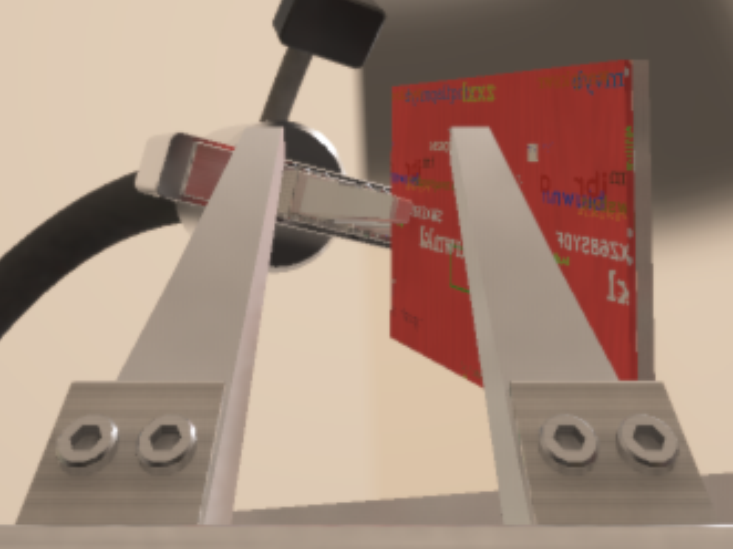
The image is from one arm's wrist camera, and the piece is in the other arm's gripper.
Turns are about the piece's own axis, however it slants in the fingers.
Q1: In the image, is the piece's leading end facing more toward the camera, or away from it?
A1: Toward
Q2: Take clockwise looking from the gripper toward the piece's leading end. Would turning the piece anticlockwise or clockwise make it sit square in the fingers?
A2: Anticlockwise
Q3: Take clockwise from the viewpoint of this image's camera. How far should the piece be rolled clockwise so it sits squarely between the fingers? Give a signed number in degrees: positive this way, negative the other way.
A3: +14
